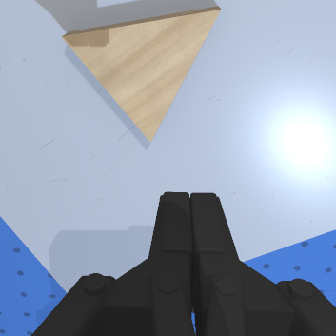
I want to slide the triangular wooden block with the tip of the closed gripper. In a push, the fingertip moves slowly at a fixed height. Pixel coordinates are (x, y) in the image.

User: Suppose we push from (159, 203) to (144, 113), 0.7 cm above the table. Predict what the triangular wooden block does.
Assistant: It slides along with almost no turn.
